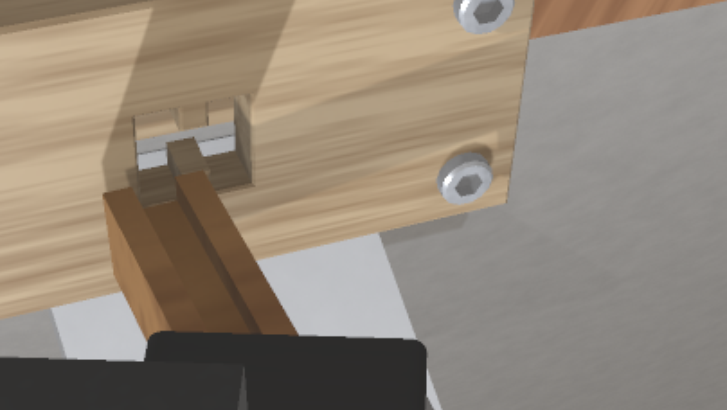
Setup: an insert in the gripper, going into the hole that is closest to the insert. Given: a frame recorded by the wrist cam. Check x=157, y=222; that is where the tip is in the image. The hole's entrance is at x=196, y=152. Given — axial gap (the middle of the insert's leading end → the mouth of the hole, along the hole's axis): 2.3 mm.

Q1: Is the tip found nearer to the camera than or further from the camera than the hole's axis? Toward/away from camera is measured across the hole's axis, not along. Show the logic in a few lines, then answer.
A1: Tip at x=157, y=222, hole at x=196, y=152
Gap along the axis ≈ 2.3 mm
Pushed straight in, it lands at x=150, y=205
Its miss has a component of 29.6 px further from the camera
Scale that way ≈ 8.55 px/mm
Offset = 29.6 / 8.55 = 3.5 mm
Answer: further

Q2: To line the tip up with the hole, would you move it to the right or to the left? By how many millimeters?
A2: 5.5 mm right

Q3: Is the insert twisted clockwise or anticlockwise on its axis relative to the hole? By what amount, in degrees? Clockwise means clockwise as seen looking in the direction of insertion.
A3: 1 degree anticlockwise

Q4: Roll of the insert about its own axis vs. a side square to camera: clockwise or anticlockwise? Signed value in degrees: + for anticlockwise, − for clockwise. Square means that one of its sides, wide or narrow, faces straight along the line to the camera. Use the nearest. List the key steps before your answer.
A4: Across its tip, its midline runs from x=108, y=234 to x=206, y=211
Square to the camera, that would run from x=111, y=246 to x=203, y=199
So it's rolled about 17° clockwise
Answer: -17

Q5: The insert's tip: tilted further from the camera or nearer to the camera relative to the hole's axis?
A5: further

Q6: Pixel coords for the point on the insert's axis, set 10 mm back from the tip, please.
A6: x=195, y=292

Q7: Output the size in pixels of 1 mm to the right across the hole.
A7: 11.7

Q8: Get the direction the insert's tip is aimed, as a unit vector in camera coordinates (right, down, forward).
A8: [-0.43, -0.66, 0.62]

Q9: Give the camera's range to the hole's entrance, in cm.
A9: 15.4 cm

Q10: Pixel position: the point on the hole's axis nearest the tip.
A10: x=204, y=169
